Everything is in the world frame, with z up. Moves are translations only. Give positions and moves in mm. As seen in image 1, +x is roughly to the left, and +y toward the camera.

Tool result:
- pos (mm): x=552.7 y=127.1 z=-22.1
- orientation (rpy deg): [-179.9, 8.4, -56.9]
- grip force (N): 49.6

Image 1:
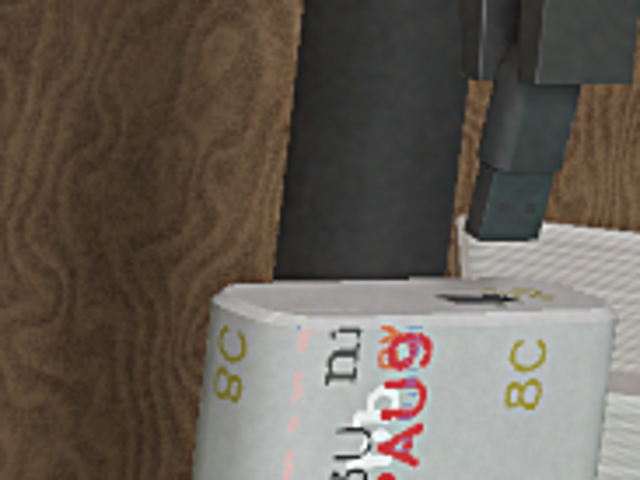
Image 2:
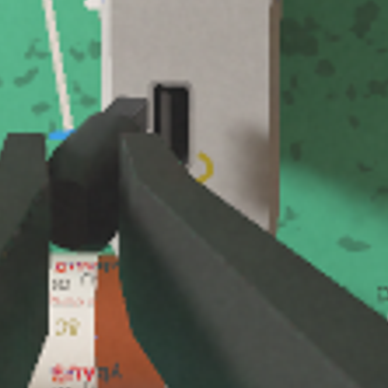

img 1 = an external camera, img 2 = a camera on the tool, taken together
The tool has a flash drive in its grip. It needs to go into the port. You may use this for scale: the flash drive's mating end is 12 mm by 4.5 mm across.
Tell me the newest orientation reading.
[-179.9, 8.4, -56.9]
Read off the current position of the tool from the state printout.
x=552.7 y=127.1 z=-22.1
